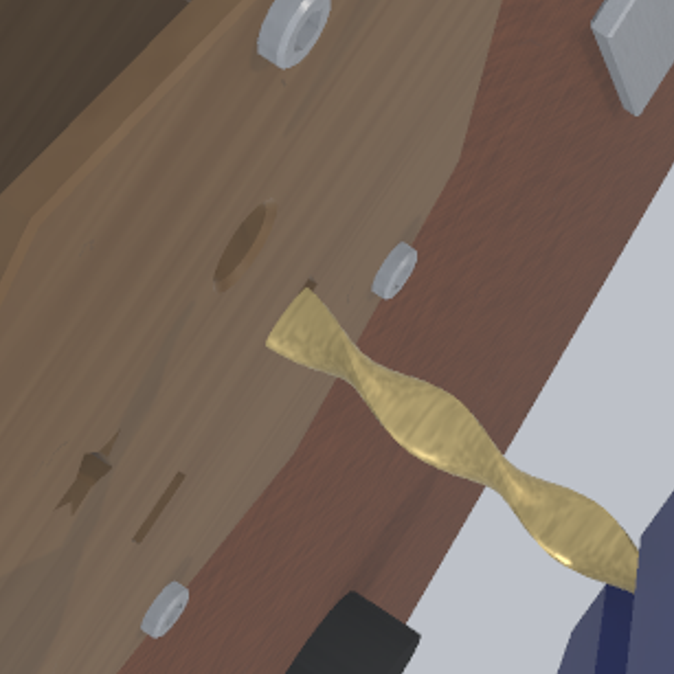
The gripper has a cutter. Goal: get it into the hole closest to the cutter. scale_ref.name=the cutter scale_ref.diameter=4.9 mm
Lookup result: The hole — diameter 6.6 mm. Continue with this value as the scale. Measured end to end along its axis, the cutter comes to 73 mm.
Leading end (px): [286, 316]
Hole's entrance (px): [245, 246]
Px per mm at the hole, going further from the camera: 4.1
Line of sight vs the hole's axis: 75 deg
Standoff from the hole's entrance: 6.2 mm
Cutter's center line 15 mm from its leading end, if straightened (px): [474, 442]
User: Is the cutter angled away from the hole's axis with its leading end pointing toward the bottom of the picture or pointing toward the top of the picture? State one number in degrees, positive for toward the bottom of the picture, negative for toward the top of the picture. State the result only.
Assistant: -3
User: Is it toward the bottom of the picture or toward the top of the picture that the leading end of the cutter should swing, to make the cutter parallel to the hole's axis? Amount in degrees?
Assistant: 3 deg down
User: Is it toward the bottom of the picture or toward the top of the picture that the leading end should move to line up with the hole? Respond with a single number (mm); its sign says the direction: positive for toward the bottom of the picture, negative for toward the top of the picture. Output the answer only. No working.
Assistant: -2.4
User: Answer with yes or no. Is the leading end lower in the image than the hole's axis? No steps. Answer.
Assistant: Yes
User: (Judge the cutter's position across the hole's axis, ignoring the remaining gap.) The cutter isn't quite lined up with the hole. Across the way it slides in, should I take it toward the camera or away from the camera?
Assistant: away
